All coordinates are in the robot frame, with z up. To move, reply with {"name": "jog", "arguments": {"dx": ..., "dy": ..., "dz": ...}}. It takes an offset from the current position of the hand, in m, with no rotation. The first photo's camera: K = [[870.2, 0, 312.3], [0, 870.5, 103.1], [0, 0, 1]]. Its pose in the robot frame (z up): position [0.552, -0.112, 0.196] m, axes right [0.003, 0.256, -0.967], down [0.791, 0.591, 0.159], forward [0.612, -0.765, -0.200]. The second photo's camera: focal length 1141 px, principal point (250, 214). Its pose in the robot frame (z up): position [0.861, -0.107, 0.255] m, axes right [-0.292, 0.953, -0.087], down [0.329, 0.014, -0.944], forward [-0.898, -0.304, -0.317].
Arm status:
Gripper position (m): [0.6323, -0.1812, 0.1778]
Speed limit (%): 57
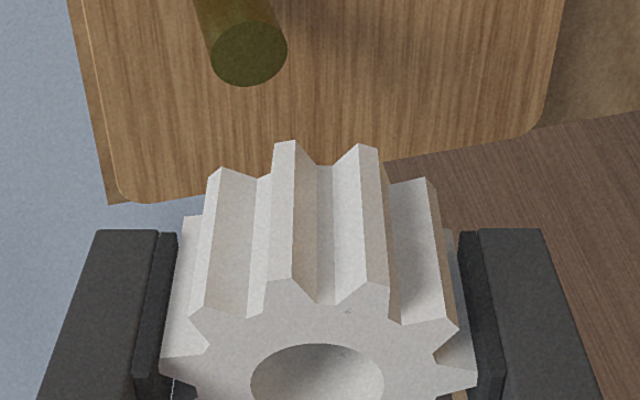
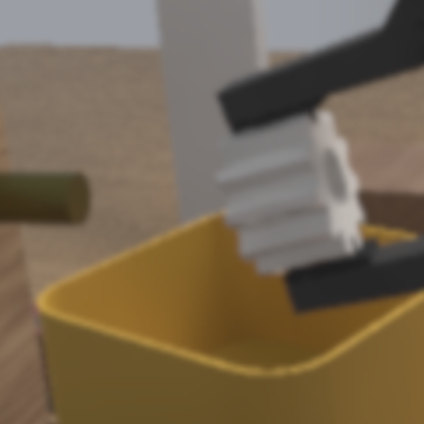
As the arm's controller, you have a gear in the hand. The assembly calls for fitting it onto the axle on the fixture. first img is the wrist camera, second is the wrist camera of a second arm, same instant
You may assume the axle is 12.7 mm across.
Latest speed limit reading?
57%
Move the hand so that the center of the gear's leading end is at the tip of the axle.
{"name": "jog", "arguments": {"dx": -0.0007, "dy": -0.0418, "dz": 0.0000}}
